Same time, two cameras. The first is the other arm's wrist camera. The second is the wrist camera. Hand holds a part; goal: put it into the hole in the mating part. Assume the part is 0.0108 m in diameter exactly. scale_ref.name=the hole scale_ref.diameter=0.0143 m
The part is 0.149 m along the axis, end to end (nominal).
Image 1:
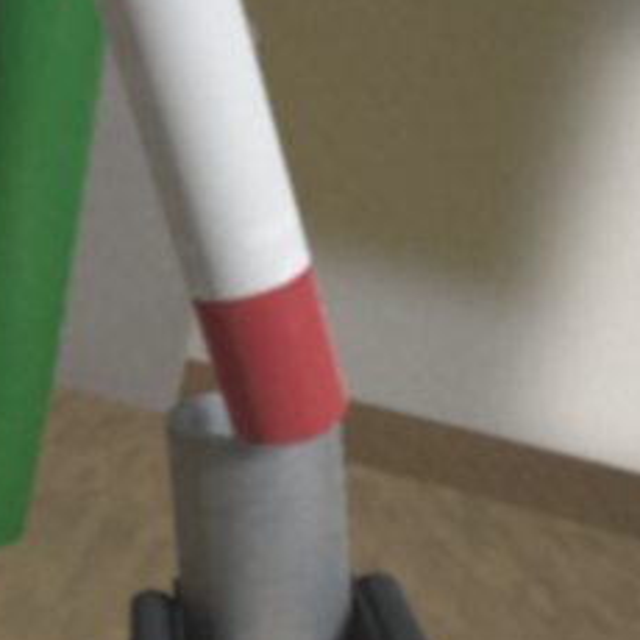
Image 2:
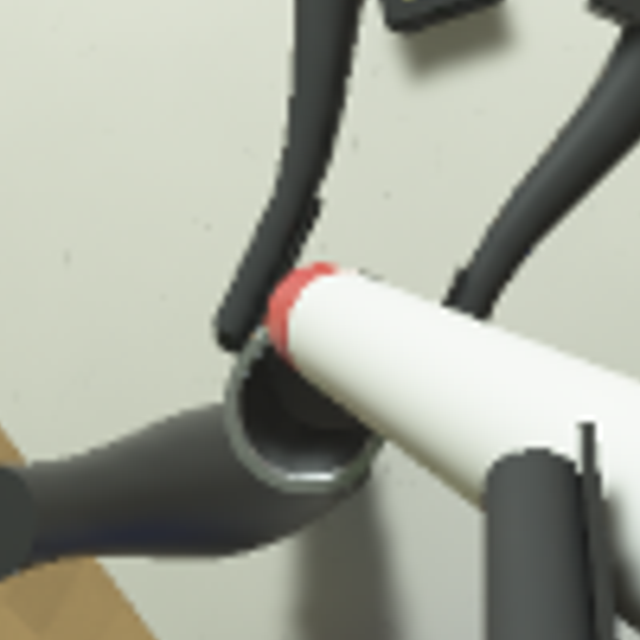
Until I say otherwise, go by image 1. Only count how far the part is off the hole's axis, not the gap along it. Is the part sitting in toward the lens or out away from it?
in
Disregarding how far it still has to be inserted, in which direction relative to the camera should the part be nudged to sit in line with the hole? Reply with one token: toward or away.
away
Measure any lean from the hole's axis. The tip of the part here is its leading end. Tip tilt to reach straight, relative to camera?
10.5° toward the camera.
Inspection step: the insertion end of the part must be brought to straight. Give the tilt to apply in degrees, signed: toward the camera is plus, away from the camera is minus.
10.5°
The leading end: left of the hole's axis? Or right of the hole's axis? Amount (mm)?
right, 3.7 mm
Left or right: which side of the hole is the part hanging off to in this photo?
right
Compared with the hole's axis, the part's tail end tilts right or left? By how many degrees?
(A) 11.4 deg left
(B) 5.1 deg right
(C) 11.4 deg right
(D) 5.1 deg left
A
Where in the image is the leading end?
(290, 421)
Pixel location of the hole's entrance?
(250, 410)
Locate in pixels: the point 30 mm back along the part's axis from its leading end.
(198, 106)
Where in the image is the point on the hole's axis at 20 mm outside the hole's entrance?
(236, 214)
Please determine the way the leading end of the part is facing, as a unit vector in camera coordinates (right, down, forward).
[0.30, 0.91, 0.27]
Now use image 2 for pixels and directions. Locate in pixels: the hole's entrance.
(308, 404)
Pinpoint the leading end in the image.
(318, 317)
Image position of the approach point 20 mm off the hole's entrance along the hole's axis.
(285, 445)
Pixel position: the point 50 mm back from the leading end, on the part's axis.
(419, 374)
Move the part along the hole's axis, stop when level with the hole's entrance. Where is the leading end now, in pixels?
(319, 315)
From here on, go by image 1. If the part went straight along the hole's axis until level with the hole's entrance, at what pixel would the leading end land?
(291, 435)
